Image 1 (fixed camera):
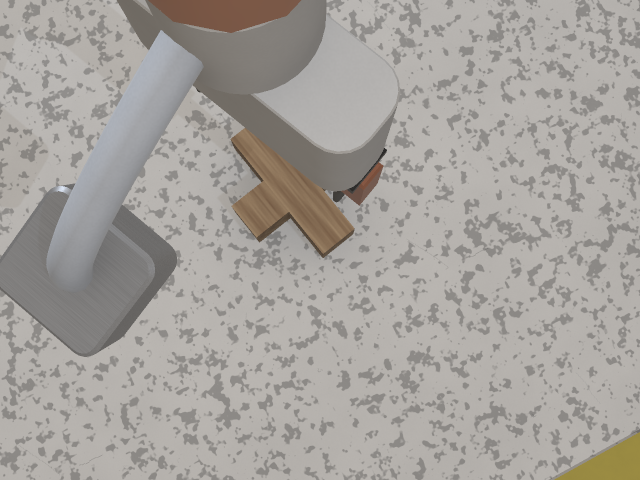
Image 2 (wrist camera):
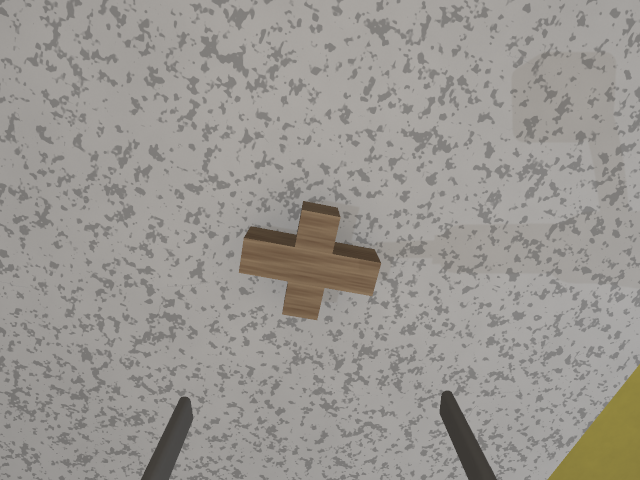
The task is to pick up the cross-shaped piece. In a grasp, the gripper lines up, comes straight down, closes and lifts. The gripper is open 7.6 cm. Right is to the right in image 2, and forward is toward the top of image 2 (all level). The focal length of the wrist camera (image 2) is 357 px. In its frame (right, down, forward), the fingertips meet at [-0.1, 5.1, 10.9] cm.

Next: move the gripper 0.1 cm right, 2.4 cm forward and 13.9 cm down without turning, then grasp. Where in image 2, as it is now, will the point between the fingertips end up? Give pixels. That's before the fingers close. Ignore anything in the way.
[315, 216]

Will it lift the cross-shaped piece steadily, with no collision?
Yes.
